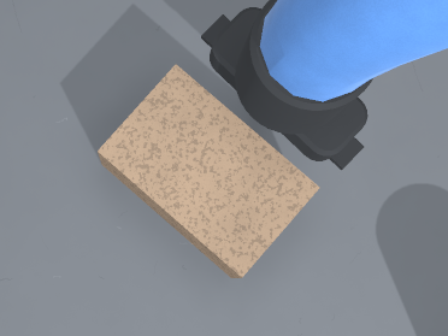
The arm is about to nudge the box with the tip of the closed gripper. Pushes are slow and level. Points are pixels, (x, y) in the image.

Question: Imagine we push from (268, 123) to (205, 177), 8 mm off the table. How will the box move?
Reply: It slides along with almost no turn.
